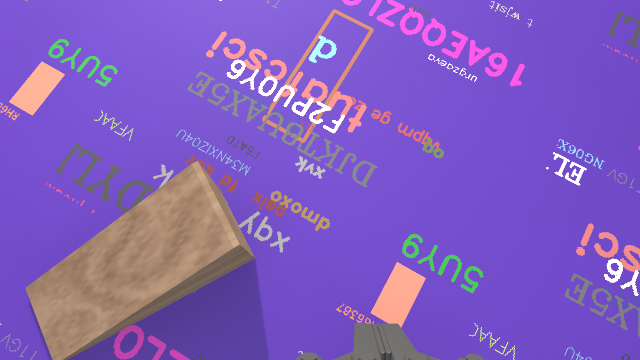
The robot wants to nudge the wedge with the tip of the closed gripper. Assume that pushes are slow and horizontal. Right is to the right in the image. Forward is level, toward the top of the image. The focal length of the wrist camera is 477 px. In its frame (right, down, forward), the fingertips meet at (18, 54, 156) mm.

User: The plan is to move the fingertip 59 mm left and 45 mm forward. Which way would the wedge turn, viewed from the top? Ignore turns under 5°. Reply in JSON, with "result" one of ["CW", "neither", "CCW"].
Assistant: {"result": "CCW"}

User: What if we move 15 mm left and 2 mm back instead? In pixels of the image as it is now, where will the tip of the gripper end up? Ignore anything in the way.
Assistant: (330, 354)

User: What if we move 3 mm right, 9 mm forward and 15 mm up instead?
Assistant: (392, 318)

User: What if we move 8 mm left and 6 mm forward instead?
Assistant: (350, 325)

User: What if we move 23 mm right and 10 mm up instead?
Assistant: (454, 348)
